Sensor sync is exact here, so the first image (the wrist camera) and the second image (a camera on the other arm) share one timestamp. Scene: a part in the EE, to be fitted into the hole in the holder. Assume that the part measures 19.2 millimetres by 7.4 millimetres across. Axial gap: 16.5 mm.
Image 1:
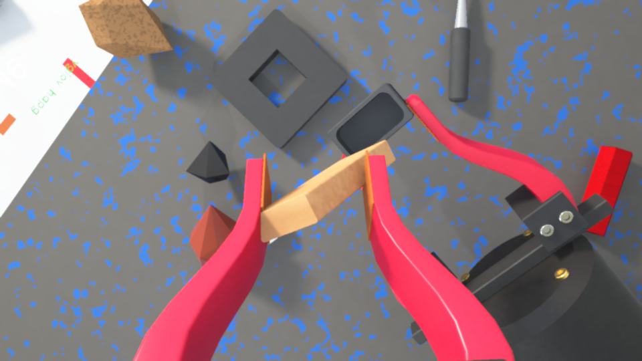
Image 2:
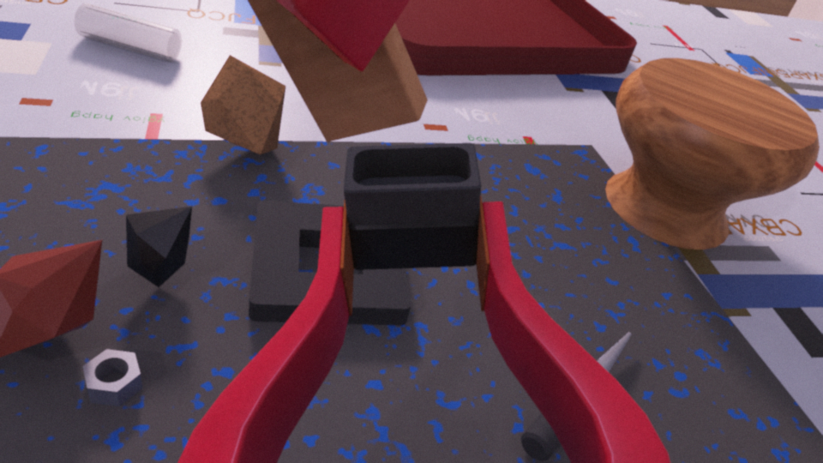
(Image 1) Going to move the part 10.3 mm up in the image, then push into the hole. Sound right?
No. Tilt the part's tail end 18.2° right and 10.1° up in the image, pivoting on its tip. Roll it 14.3° counterclockwise, as seen from its tail end. Then make that move, and slide it straight in.
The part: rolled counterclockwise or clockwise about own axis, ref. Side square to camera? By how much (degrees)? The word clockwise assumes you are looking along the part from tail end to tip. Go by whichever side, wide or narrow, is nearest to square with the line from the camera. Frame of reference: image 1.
9.9° clockwise
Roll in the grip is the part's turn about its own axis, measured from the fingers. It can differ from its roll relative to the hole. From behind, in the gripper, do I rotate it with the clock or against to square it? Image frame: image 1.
with
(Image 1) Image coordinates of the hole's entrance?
(369, 125)
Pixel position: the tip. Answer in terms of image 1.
(366, 160)
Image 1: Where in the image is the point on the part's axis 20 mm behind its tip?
(338, 180)
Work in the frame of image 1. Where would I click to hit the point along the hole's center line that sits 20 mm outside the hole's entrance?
(363, 129)
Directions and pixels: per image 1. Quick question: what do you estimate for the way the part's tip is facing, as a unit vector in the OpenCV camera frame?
[0.48, -0.33, 0.81]
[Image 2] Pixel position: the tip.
(376, 120)
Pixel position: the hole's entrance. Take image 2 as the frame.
(411, 165)
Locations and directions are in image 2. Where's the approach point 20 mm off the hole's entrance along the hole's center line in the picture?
(408, 79)
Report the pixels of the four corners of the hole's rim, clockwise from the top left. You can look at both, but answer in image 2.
(354, 149), (467, 146), (472, 182), (351, 186)
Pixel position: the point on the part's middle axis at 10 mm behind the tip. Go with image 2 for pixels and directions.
(352, 72)
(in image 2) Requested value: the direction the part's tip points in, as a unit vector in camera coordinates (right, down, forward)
[0.37, 0.72, 0.58]
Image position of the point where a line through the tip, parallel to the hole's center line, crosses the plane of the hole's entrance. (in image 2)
(381, 191)
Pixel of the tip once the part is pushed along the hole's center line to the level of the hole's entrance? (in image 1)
(371, 154)
